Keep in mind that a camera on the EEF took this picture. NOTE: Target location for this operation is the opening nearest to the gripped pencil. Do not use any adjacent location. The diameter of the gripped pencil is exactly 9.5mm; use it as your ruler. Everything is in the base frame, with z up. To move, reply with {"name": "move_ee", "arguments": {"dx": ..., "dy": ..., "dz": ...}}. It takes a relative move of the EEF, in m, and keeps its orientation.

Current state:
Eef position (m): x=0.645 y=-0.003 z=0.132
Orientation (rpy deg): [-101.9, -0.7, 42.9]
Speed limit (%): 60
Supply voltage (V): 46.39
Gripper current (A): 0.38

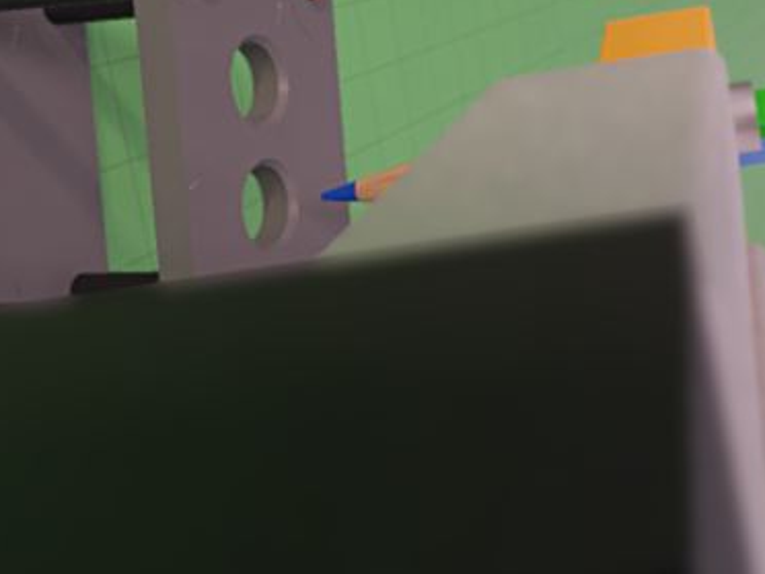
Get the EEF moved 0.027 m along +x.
{"name": "move_ee", "arguments": {"dx": 0.027, "dy": 0.000, "dz": 0.000}}
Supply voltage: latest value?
46.39 V
